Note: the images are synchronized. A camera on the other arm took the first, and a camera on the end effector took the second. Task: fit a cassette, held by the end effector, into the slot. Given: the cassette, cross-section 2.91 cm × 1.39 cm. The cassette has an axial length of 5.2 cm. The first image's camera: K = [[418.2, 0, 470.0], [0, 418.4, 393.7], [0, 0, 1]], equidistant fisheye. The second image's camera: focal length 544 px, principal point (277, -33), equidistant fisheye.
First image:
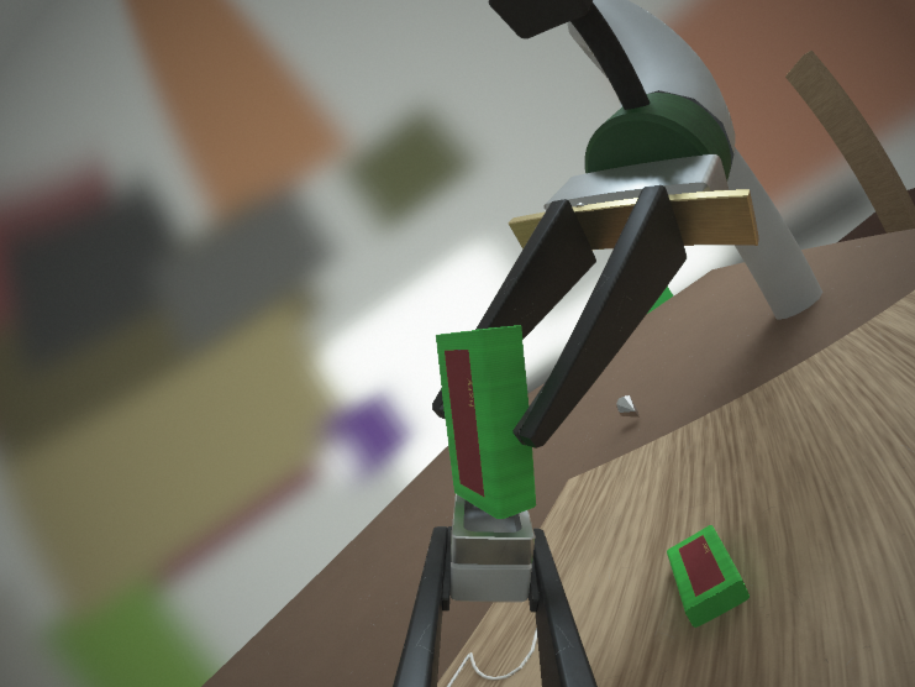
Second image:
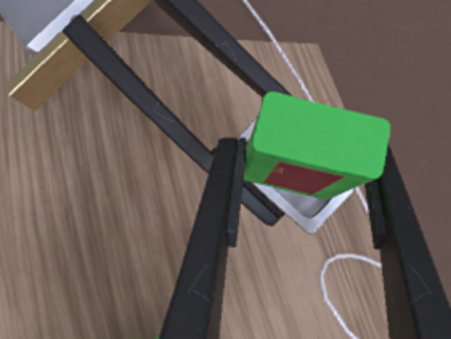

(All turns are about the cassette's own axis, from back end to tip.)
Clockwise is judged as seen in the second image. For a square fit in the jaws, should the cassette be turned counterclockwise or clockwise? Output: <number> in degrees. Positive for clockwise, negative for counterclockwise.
-12

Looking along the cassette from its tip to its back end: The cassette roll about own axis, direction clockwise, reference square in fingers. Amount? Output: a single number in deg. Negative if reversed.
-12

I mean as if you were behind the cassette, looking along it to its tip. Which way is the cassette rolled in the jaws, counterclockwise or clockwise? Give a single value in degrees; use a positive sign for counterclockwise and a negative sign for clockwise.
-12

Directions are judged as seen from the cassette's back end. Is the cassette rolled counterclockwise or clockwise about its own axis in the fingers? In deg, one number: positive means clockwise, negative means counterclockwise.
+12
